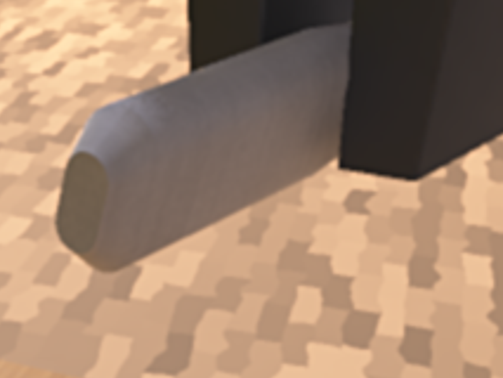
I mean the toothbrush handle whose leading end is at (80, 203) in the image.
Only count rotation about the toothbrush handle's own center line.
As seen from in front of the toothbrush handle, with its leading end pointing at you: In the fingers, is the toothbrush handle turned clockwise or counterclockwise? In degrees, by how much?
16 degrees clockwise
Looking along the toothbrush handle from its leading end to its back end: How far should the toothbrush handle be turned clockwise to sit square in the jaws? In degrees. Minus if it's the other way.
-16
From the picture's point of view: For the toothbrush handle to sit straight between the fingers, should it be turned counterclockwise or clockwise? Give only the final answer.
counterclockwise
